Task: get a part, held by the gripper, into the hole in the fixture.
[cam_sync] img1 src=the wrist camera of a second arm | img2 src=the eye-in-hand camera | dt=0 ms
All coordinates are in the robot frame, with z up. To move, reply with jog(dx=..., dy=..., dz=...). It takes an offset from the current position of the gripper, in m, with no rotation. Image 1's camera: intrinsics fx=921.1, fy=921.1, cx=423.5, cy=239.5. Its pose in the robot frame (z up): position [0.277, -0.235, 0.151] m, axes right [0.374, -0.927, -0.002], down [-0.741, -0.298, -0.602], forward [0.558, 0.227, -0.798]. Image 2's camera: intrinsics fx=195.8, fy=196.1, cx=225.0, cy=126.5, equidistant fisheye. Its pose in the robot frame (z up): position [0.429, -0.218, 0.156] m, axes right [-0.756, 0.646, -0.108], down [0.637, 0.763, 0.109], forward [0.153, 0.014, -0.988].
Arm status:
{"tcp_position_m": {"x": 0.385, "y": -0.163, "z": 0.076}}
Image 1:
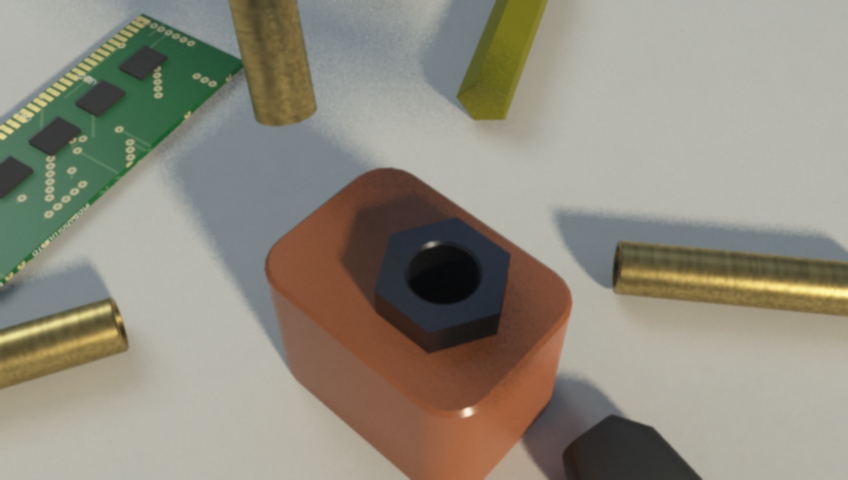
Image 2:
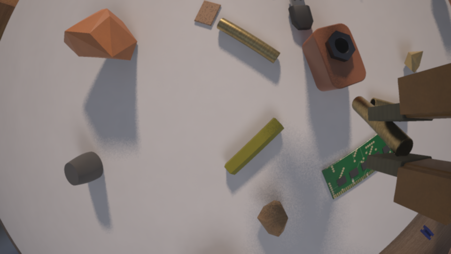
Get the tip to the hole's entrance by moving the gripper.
jog(dx=-0.018, dy=-0.036, dz=-0.003)
